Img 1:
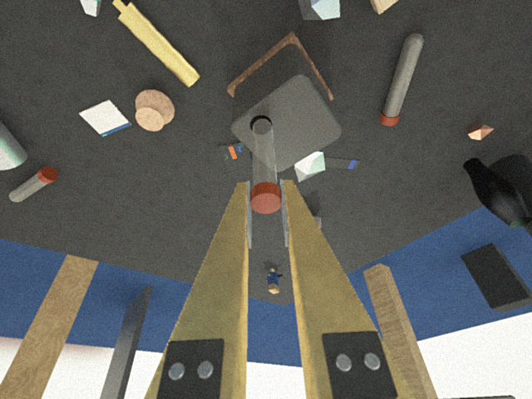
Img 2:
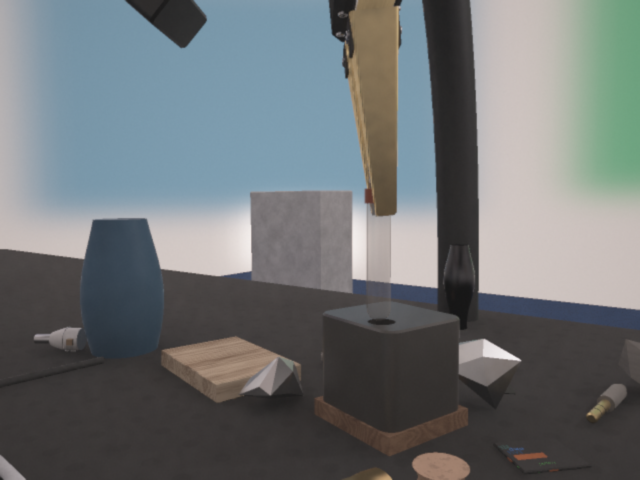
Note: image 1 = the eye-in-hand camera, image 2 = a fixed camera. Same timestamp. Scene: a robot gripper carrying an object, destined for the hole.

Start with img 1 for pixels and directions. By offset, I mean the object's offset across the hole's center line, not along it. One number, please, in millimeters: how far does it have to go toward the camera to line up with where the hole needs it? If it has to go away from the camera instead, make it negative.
-1.6 mm

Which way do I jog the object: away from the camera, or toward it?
away

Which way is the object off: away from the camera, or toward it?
toward
